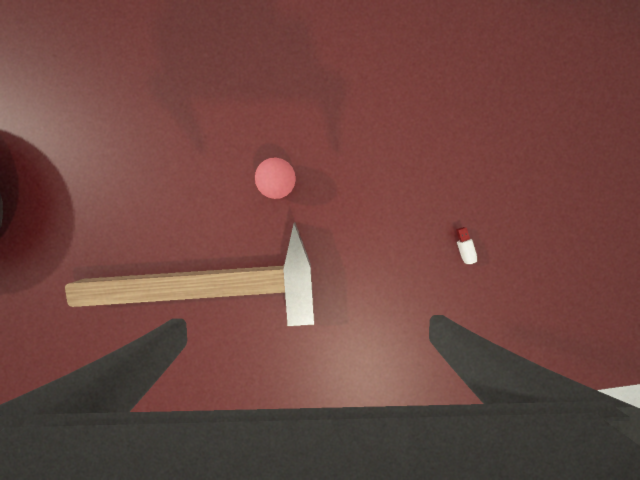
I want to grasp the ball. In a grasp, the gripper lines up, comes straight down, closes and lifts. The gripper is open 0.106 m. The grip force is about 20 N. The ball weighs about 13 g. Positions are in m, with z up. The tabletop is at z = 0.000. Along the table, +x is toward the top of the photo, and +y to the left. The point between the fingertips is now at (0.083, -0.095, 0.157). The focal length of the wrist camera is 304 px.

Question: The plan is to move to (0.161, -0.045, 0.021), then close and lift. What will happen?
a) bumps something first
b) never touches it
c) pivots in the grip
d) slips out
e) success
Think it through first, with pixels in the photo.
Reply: Open fingertips: (186, 177) and (312, 177)
Their height above the table: 0.021 m
Way in: clear.
The fingers overlap it by 0.014 m from their tips.
Width at the pads: 0.033 m
Once gripped, the pads press on it about 10° from head-on.
Weight: about 13 g
Center of mass: (275, 178), 0.001 m horizontally from the middle of where it's gripped
The pads can hold that.
Answer: e
